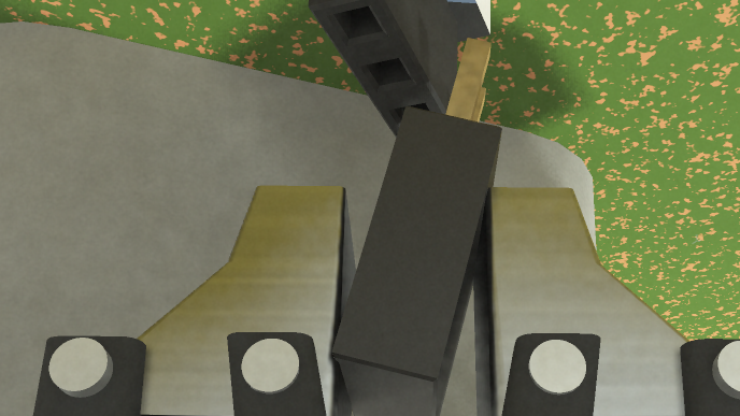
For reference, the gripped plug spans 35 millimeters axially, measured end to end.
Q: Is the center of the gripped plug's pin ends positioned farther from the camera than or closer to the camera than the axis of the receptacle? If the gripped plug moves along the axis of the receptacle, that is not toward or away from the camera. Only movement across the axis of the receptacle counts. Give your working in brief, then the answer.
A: Tip at [474, 91], receptacle at [388, 75]
Gap along the axis ≈ 1.2 mm
Pushed straight in, it lands at [474, 82]
Its miss has a component of 4.0 px farther from the camera
Scale that way ≈ 5.92 px/mm
Offset = 4.0 / 5.92 = 0.7 mm
Final answer: farther

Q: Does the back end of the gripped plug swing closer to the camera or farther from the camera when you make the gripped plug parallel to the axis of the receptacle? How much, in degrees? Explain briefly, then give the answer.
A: If it were straight, the gripped plug would be seen about 53° from end-on
It's seen about 58° from end-on
Its back end leans 58 - 53 = 5° farther from the camera, so its tip points closer to the camera
Final answer: 5° closer

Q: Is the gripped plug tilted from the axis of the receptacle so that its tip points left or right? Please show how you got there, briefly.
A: Tip at [474, 91]
30 mm back along its center line: [402, 352]
If it were straight, that would be at [471, 353]
The difference has a component of 68.4 px left
At about 10.49 px/mm, that's 68.4 / 10.49 = 6.5 mm
Its back end leans asin(6.5 / 30) = 13° that way, so its tip points right
Final answer: right

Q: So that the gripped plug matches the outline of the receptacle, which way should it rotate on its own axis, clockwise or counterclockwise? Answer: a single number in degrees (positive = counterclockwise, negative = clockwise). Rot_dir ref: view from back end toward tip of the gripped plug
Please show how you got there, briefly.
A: Across its tip, its midline runs from [463, 89] to [485, 94]
Matched to the receptacle, that would run from [464, 91] to [485, 92]
So it's rolled about 21° clockwise
Final answer: +21
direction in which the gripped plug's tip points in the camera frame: [0.25, -0.92, 0.31]
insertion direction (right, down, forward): [0.03, -0.92, 0.40]
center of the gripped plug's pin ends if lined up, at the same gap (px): [388, 84]
